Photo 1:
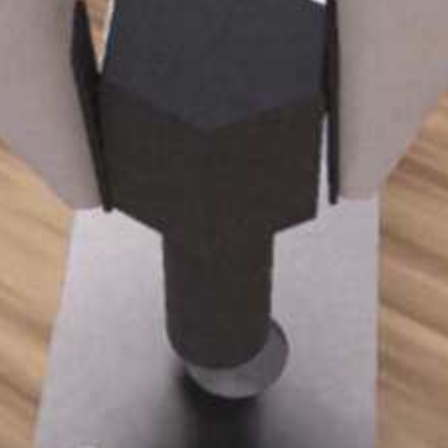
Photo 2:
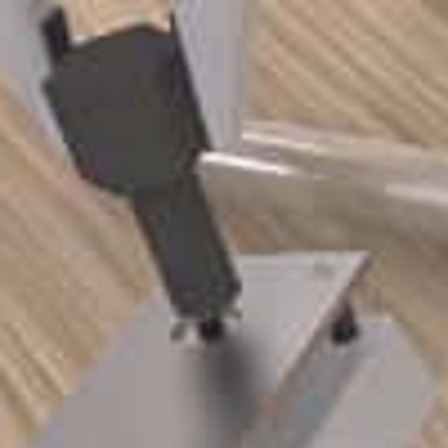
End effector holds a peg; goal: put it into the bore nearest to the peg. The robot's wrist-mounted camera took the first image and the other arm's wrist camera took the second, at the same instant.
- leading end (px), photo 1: [218, 325]
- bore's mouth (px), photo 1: [235, 349]
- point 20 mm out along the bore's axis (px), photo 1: [237, 251]
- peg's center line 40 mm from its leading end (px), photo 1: [217, 70]
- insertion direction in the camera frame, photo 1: [-0.03, 0.62, 0.78]
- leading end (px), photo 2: [207, 296]
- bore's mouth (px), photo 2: [206, 325]
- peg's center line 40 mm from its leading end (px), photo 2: [120, 80]
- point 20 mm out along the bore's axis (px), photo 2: [167, 218]
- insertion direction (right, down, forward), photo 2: [0.29, 0.86, 0.43]
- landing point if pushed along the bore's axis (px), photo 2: [217, 324]
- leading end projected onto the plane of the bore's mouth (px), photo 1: [218, 350]
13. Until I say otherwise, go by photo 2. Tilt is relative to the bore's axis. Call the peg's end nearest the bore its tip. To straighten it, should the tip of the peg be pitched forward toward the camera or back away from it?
The tip should be pitched forward toward the camera.
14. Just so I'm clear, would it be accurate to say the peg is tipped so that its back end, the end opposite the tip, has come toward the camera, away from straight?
Yes
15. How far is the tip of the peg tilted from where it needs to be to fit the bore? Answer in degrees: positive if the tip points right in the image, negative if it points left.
+2°
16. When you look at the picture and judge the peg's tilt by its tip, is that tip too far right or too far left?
The tip is too far right.
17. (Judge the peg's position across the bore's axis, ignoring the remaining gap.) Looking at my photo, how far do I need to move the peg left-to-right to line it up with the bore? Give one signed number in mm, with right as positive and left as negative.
-2 mm
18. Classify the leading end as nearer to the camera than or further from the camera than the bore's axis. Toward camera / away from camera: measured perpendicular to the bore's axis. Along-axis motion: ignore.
nearer
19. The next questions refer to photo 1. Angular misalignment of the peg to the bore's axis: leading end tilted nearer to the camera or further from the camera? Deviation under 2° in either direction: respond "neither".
nearer
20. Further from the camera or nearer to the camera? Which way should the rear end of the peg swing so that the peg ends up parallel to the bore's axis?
nearer
